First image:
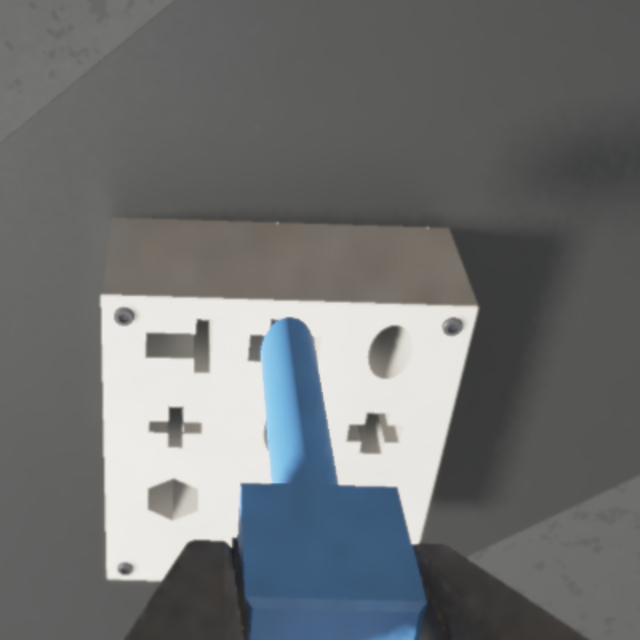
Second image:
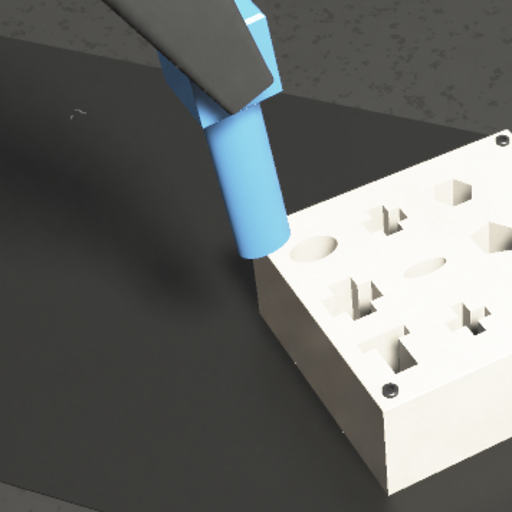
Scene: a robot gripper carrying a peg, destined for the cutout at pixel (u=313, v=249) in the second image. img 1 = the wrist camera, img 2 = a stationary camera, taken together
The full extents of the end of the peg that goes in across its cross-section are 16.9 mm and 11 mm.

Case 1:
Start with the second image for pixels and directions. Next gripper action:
Swing the peg's back end 5 degrees right and 3 degrees farther from the camera, pivoting on its tip. Move the peg 14.9 mm right and 40.5 mm farther from the camera. Then guide it straight in.

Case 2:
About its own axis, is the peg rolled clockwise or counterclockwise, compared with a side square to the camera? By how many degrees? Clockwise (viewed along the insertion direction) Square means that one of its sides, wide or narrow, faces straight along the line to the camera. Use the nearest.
counterclockwise, 17 degrees
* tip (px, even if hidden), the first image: [287, 350]
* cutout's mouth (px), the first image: [390, 352]
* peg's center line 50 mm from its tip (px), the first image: [306, 497]
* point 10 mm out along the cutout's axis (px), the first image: [395, 376]
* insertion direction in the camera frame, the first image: [0.02, -0.64, 0.77]
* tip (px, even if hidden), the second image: [265, 244]
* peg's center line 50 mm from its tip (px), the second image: [232, 119]
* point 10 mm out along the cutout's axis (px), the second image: [311, 226]
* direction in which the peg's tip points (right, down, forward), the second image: [0.12, 0.72, 0.68]
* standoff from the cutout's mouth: 42.0 mm
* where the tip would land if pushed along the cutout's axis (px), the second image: [276, 342]
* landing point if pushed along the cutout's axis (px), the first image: [275, 248]
